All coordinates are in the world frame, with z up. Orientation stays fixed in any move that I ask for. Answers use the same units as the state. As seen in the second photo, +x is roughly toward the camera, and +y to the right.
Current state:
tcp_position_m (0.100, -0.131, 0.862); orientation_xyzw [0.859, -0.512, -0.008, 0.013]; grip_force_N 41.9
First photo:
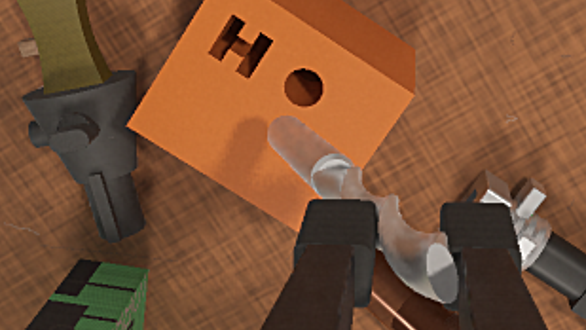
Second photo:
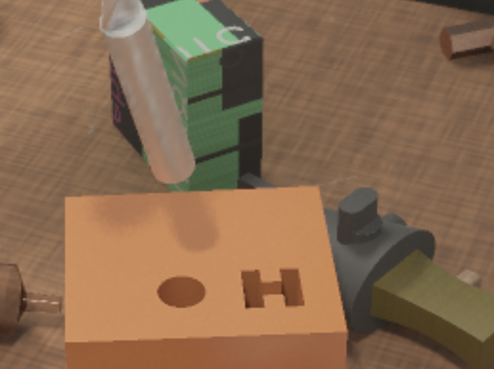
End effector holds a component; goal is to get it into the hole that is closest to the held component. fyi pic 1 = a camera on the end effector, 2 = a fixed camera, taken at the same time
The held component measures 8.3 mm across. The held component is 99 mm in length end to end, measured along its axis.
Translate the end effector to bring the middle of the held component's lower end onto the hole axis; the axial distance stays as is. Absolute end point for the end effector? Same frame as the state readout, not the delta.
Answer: (0.103, -0.131, 0.862)
